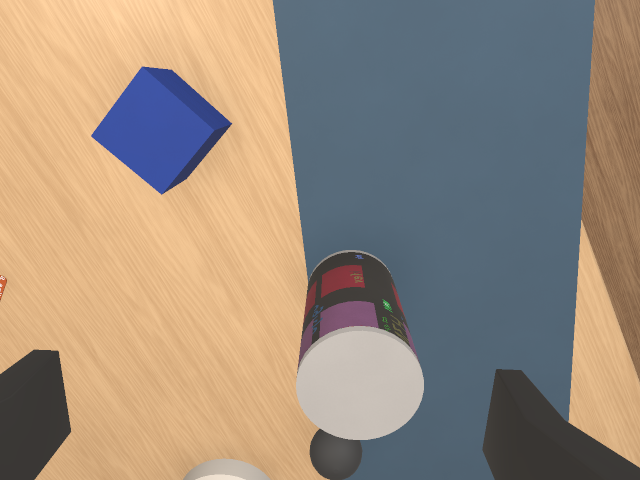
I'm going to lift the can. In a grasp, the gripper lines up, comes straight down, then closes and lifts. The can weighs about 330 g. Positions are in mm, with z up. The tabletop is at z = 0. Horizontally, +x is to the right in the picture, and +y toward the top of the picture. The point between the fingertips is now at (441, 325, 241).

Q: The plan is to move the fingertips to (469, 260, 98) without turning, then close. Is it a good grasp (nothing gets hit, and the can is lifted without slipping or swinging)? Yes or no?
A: Yes

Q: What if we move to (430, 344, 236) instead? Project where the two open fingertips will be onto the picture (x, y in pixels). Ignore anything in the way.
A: (11, 307) and (439, 324)

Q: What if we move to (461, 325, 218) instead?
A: (179, 342) and (533, 357)

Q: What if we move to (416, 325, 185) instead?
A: (81, 290) and (362, 301)

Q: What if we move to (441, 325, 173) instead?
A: (165, 278) and (429, 288)
